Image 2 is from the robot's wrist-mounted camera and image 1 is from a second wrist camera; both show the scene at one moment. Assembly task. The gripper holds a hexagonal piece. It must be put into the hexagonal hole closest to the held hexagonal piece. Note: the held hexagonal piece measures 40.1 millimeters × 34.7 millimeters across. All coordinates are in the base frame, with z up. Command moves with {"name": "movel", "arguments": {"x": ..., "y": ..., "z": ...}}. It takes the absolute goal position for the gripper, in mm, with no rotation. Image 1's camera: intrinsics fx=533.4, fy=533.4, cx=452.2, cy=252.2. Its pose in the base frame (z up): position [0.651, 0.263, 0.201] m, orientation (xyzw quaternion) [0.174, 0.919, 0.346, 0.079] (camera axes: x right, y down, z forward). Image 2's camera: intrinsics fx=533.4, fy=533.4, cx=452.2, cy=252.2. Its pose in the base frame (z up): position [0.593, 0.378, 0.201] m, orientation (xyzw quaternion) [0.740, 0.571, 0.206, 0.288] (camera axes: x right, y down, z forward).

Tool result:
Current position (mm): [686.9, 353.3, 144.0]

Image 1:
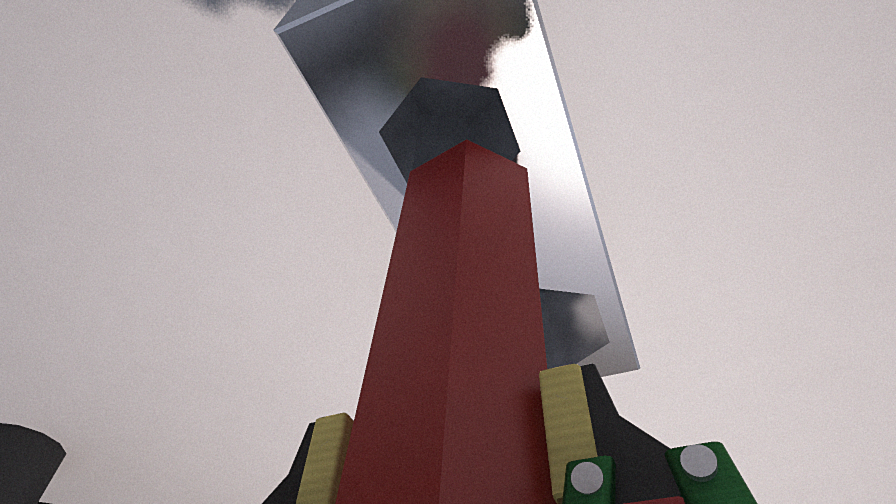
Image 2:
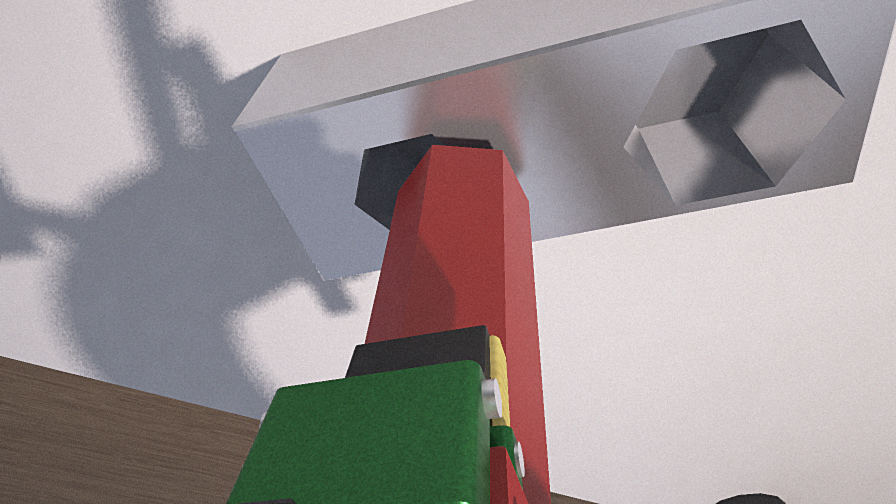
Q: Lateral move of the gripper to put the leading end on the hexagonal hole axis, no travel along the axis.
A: {"name": "movel", "arguments": {"x": 687.1, "y": 337.4, "z": 144.0}}
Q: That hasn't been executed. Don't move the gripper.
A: {"name": "movel", "arguments": {"x": 686.9, "y": 353.3, "z": 144.0}}
